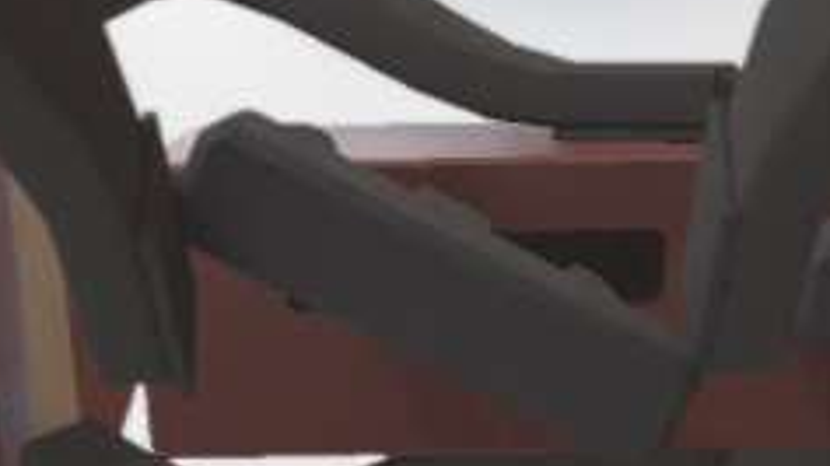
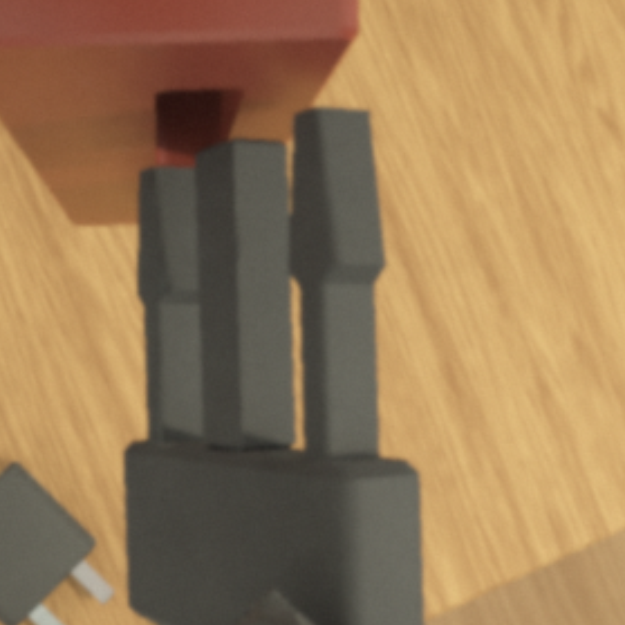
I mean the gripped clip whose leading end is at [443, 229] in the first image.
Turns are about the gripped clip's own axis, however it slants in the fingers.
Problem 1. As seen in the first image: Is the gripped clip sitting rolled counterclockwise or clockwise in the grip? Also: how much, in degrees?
Clockwise, 27°
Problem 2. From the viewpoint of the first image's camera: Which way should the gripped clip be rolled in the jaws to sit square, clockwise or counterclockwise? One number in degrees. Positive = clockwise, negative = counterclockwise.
-27
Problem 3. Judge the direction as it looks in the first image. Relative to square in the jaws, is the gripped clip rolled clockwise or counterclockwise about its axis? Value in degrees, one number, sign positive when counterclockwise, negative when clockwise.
-27
